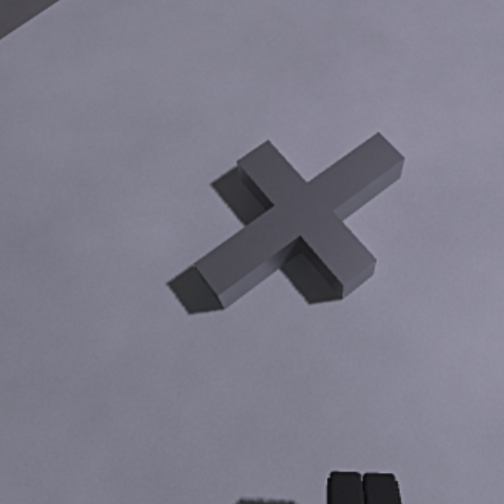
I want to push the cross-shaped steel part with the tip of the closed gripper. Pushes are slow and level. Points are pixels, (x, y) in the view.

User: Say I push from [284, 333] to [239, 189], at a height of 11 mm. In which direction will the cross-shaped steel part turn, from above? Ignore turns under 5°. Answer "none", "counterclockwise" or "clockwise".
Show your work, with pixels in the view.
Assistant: In the view, it goes mostly up.
The center of mass is at [304, 217].
The push's line passes left of the center of mass.
Pushing up, left of the center of mass, turns it clockwise.
Answer: clockwise
